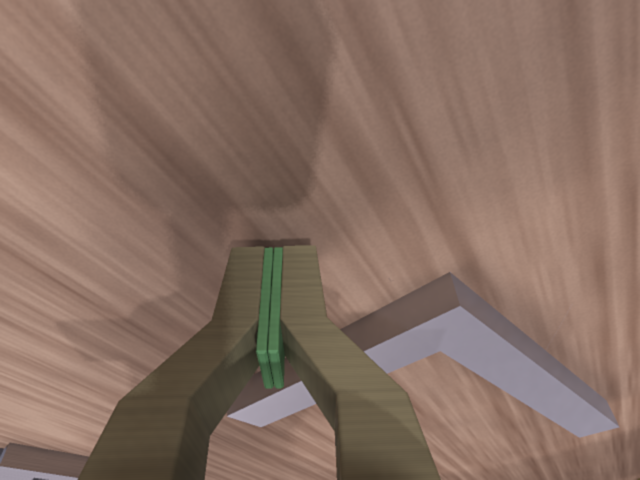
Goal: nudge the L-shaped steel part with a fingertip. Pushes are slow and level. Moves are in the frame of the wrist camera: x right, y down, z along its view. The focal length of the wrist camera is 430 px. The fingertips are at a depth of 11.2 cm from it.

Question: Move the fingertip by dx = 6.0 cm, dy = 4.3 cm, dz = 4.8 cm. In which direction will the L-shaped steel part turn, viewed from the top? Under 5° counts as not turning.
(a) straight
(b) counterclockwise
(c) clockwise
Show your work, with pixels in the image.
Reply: The push goes from (276, 268) to (448, 375).
In the image, it goes mostly right.
The center of mass is at (449, 372).
The push's line passes through the center of mass.
Pushing right, through the center of mass, slides it with almost no turn.
Answer: a

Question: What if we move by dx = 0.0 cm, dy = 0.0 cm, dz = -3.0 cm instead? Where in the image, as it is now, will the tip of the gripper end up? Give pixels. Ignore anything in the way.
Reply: (260, 278)

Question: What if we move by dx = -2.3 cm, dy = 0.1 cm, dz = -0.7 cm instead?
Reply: (177, 272)

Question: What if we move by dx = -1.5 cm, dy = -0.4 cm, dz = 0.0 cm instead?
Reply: (219, 251)
